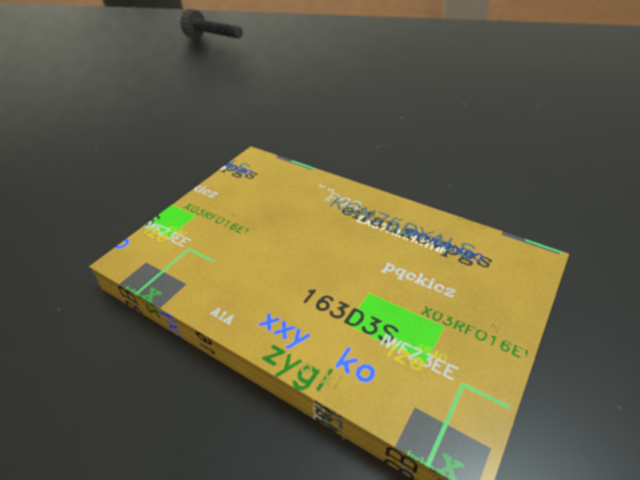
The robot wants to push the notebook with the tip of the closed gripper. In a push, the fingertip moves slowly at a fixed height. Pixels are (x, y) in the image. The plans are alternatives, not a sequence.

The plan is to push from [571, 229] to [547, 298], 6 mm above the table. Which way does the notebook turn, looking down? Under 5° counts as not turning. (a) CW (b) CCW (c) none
a

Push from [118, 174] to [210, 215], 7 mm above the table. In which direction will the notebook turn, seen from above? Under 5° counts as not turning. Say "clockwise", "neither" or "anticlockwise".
neither

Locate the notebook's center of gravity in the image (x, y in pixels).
[327, 272]

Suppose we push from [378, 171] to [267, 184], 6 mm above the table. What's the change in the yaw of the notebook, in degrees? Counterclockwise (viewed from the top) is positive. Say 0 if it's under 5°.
18

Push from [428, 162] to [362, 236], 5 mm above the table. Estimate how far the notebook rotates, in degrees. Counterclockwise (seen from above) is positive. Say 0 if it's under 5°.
0

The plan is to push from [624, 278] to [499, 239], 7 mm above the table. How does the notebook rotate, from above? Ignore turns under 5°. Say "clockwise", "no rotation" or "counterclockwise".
counterclockwise

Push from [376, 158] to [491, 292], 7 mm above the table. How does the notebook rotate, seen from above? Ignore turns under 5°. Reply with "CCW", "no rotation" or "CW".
CW

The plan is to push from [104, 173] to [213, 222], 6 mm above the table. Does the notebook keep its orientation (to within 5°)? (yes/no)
yes

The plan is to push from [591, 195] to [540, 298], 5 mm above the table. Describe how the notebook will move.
It slides, and turns clockwise by about 15° (seen from above).

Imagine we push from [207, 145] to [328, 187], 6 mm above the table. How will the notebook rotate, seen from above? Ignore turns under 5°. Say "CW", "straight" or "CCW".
CW
